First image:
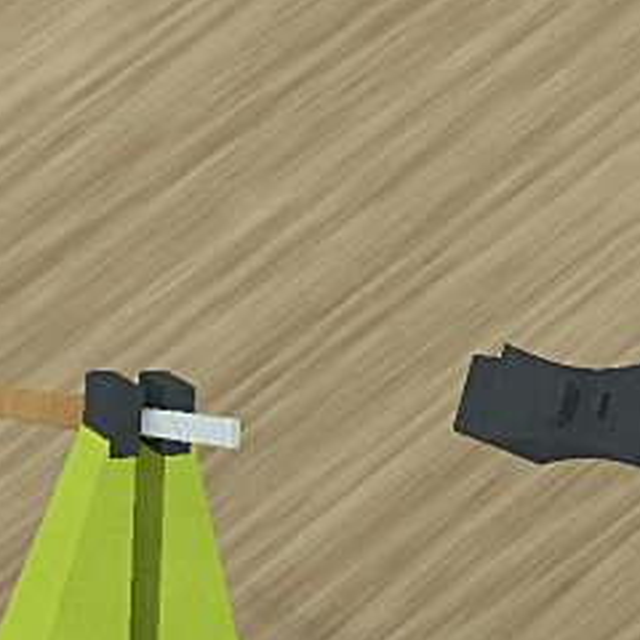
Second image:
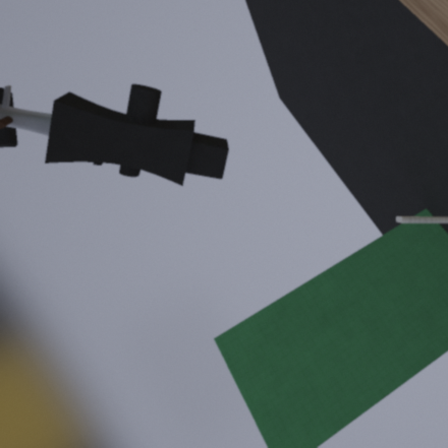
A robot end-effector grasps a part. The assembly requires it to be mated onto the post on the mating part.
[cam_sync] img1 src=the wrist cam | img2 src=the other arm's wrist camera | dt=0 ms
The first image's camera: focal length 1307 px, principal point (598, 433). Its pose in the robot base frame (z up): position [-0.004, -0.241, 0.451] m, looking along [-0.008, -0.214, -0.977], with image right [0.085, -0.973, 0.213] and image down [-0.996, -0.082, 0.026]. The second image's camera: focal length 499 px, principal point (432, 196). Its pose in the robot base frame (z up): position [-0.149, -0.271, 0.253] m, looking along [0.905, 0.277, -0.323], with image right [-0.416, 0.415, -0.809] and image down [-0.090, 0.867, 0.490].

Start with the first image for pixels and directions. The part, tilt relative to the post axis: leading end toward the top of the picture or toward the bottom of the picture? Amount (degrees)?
Up, 2°
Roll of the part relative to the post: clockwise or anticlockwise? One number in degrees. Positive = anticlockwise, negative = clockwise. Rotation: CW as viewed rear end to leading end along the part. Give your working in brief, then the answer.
Across its leading end, its midline runs from (469, 437) to (490, 362)
Matched to the post, that would run from (477, 439) to (482, 360)
So it's rolled about 17° clockwise
Final answer: -17
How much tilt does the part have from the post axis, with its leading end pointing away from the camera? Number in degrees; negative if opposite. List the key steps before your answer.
Leading end at (479, 399)
30 mm back along its center line: (634, 419)
If it were straight, that would be at (614, 409)
The difference has a component of 23.2 px further from the camera
At about 5.12 px/mm, that's 23.2 / 5.12 = 4.5 mm
Its rear end leans asin(4.5 / 30) = 9° that way, so its leading end points nearer to the camera
Final answer: -9
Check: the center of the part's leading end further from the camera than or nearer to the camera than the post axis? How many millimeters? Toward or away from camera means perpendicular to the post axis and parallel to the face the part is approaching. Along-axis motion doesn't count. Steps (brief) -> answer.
The first image: leading end at (479, 399), post at (235, 433)
The second image: leading end at (225, 158), post at (399, 219)
Let g be the gap along the axis, d the offset away from the first image's camera, and s the offset downward in the first image
s ≈ -9.6 mm
In the first image it looks 35.4 mm out along the axis: 0.47 g + 0.88 d + 0.04 s = 35.4
In the second image it looks 47.6 mm out along the axis: 0.93 g - 0.05 d - 0.36 s = 47.6
Solving: g = 48.3 mm, d = 14.9 mm
Final answer: Further, 14.9 mm
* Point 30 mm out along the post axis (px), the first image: (327, 446)
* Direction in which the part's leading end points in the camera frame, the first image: [-0.78, -0.11, 0.61]
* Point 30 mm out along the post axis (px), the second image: (296, 218)
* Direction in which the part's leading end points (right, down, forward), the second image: [0.87, 0.17, 0.46]
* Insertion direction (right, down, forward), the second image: [0.91, 0.03, 0.42]
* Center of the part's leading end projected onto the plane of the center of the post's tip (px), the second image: (391, 168)
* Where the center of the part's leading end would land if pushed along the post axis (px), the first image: (315, 387)
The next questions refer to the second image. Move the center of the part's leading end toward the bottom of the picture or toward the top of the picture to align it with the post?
Down
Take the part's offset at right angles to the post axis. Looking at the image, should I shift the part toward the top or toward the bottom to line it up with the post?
Shift it toward the bottom of the image.
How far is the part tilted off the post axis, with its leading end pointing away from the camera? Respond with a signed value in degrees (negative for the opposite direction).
3
